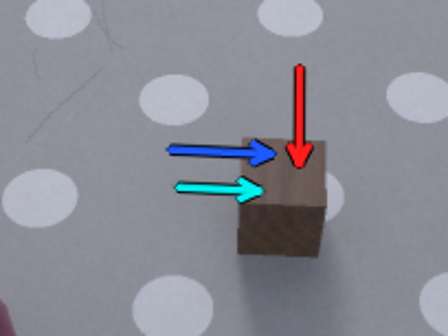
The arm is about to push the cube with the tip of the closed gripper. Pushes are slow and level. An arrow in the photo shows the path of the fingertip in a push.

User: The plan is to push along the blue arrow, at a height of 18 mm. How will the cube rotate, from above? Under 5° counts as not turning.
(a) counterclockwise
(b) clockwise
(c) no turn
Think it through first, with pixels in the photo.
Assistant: The push goes from (171, 149) to (270, 154).
In the photo, it goes mostly right.
The center of mass is at (280, 198). Projected to the push's height, it's at (282, 182).
The push's line passes above the center of mass.
Pushing right, above the center of mass, turns it clockwise.
Answer: b
